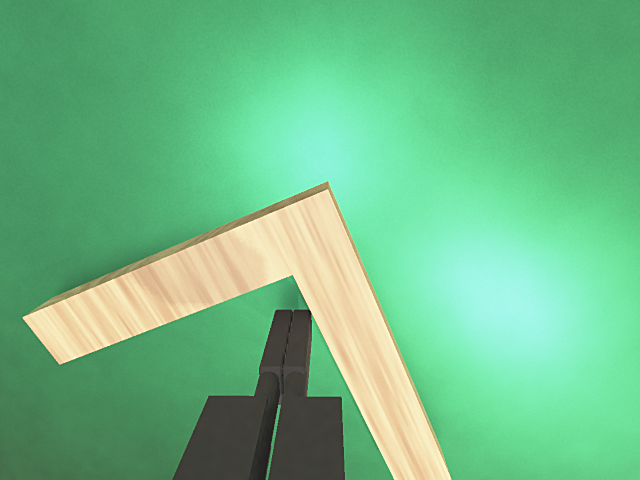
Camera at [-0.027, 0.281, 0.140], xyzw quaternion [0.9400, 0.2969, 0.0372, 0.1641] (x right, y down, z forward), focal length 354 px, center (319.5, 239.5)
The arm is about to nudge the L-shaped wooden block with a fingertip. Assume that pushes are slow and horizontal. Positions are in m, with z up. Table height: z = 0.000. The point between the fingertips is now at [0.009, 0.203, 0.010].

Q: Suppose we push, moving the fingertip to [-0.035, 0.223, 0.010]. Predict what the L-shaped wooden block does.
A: It slides along with almost no turn.
